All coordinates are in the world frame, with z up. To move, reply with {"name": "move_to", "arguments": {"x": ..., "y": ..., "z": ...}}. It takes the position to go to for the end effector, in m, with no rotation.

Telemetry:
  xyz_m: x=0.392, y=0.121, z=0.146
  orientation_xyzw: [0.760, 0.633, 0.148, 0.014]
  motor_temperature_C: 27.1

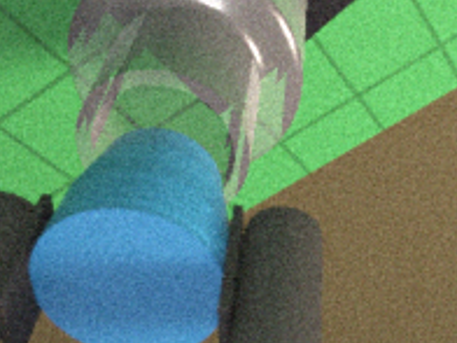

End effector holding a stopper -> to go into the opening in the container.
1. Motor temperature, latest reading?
27.1 C
